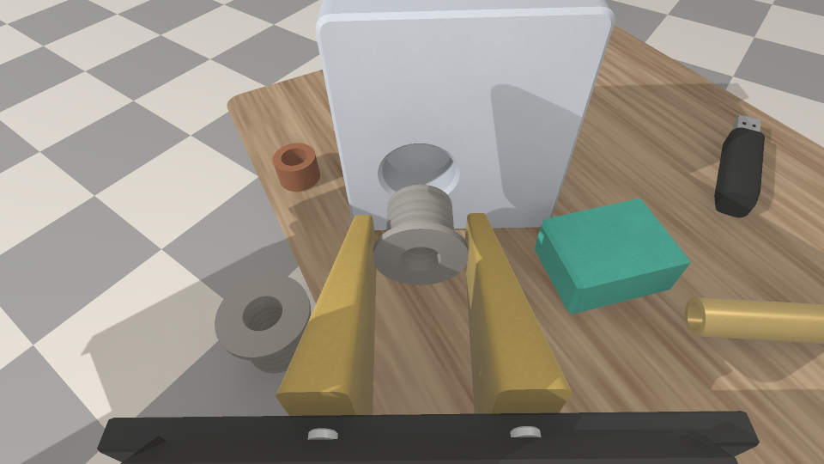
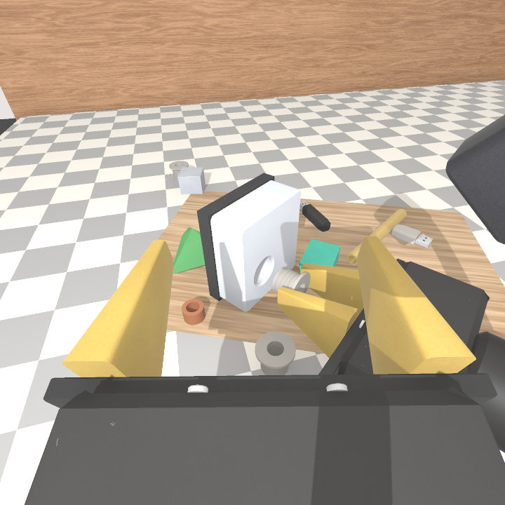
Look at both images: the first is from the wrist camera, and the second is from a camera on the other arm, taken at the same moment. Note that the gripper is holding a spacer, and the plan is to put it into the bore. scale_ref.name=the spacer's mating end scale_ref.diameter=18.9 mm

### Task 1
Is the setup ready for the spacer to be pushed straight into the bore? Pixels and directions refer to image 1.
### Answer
Yes. It's lined up and straight, so push it straight in.
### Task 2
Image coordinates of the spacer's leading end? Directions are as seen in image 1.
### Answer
(419, 207)
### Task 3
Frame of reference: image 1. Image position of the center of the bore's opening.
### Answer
(418, 175)
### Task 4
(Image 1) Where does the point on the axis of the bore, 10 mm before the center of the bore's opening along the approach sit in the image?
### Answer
(419, 198)
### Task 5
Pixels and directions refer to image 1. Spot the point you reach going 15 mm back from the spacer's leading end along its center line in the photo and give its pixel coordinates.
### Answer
(420, 248)
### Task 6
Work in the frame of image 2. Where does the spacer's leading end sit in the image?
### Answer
(279, 278)
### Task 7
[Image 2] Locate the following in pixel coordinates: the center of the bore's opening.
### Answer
(264, 271)
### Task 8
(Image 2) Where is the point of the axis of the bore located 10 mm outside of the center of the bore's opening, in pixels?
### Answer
(275, 276)
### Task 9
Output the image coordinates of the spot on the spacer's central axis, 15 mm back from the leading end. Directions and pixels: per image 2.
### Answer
(296, 287)
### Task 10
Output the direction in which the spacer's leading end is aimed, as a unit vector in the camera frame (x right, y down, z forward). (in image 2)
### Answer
[-0.79, -0.38, 0.48]
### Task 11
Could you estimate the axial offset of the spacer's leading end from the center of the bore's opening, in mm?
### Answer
13.7 mm
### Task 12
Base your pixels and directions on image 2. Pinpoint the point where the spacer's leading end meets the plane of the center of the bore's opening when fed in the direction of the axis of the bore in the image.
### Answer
(264, 270)
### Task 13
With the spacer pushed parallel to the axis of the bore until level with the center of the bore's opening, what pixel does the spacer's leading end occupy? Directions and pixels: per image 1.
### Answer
(419, 174)
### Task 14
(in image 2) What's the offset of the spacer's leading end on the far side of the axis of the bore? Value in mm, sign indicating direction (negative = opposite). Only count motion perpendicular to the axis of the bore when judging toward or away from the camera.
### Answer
-0.2
